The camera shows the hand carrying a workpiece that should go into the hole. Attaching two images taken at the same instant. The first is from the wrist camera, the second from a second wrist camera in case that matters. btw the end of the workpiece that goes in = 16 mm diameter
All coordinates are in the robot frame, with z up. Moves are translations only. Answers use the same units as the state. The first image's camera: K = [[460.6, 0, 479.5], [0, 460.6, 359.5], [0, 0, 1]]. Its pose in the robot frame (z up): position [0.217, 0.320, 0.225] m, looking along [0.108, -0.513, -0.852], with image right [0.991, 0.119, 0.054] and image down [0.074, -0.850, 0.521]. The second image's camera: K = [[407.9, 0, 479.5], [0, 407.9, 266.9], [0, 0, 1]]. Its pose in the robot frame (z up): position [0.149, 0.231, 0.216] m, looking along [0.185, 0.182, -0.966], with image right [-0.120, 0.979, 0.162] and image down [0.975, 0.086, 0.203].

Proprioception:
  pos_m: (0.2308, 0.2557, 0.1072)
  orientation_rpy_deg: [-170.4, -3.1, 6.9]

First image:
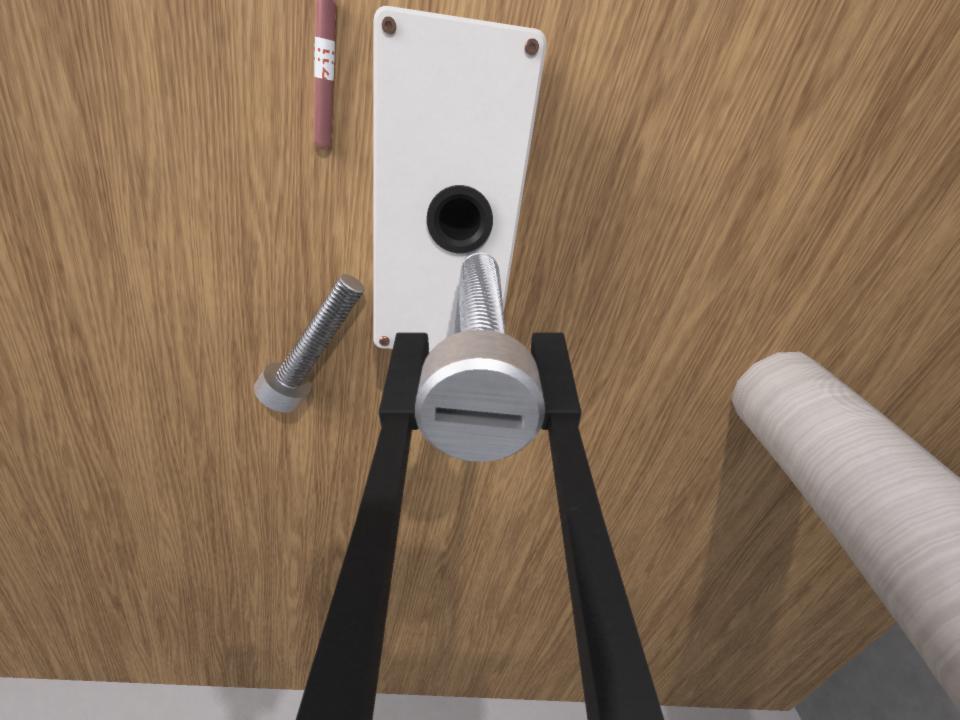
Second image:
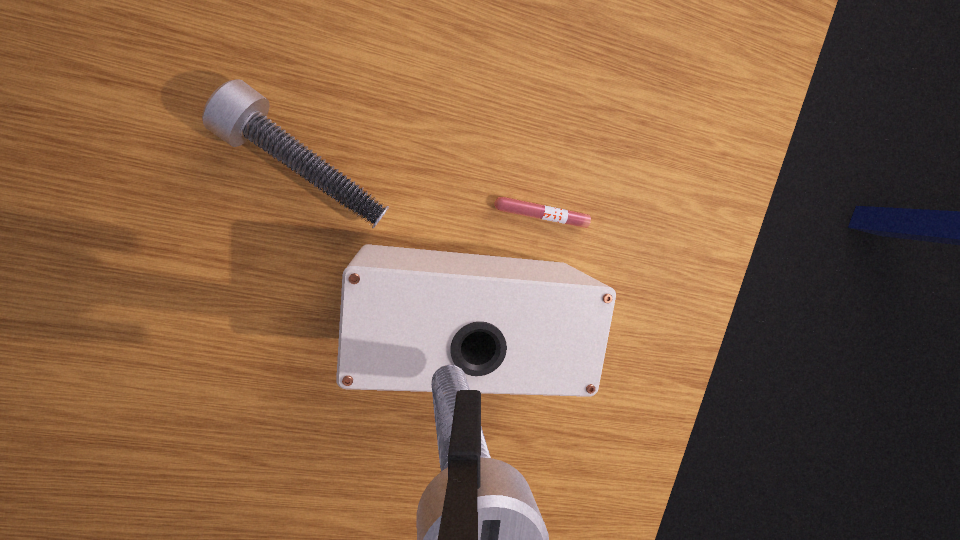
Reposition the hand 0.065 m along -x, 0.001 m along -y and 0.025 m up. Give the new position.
(0.1658, 0.2547, 0.1322)

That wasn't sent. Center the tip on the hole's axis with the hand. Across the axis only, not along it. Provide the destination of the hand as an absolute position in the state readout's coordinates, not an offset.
(0.2214, 0.2710, 0.1072)
